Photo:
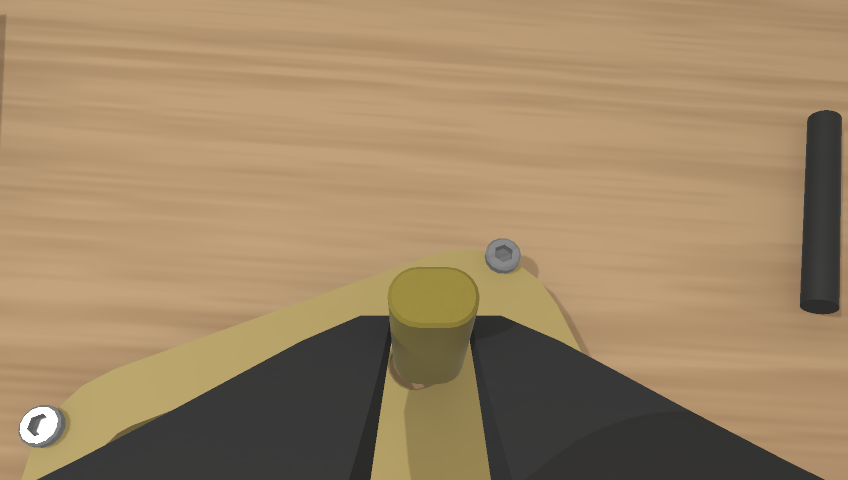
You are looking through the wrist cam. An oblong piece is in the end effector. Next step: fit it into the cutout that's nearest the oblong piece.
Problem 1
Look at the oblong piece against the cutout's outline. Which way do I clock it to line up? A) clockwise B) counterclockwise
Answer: B
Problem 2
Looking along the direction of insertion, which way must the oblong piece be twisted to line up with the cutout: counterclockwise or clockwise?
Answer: counterclockwise
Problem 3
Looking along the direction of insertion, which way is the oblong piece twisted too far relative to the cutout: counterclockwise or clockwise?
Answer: clockwise
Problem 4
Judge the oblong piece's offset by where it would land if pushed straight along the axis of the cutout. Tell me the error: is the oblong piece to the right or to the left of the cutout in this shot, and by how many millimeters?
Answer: To the right, 0.7 millimeters
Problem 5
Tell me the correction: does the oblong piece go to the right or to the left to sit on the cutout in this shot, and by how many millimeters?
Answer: To the left, 0.7 millimeters
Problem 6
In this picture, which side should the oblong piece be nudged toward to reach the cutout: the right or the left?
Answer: It should be nudged toward the left.
